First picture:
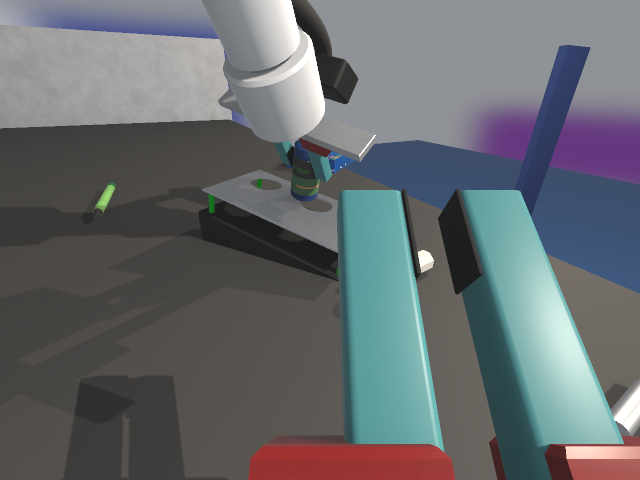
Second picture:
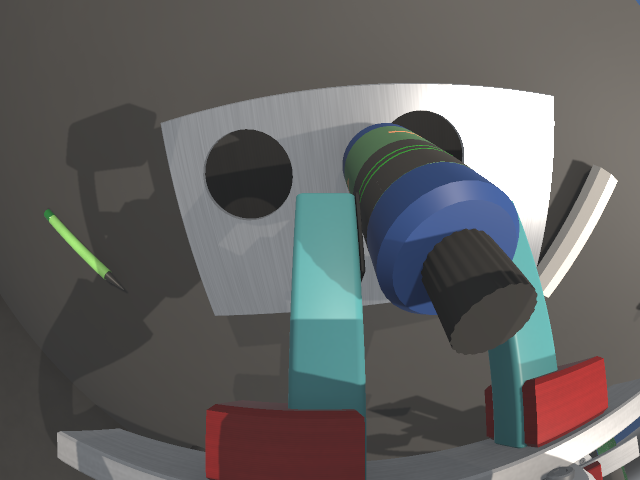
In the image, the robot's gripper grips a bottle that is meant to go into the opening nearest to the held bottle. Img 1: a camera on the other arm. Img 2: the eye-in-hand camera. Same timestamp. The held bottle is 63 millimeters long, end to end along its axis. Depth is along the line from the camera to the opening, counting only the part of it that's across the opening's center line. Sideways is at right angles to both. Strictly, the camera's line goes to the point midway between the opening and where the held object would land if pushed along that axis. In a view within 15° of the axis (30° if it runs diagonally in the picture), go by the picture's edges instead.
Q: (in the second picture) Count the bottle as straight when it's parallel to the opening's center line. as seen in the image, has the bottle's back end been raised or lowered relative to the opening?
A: it's been lowered.
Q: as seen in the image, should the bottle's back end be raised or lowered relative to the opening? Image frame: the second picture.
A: it should be raised.
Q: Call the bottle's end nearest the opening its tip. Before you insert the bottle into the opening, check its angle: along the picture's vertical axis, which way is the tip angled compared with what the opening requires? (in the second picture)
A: Up
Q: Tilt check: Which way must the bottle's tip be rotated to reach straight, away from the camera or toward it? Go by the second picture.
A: The tip must be rotated 6° away from the camera.
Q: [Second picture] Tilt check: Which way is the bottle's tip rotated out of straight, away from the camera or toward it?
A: The tip is rotated 6° toward the camera.
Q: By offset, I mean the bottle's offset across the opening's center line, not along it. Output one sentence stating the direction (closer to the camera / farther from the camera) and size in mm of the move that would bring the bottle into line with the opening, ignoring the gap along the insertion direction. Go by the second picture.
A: Move it 12 mm farther from the camera.
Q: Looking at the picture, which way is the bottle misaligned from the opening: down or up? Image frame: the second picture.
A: Down
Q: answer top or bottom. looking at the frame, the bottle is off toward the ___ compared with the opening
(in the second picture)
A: bottom
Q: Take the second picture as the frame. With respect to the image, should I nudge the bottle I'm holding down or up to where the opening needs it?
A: up
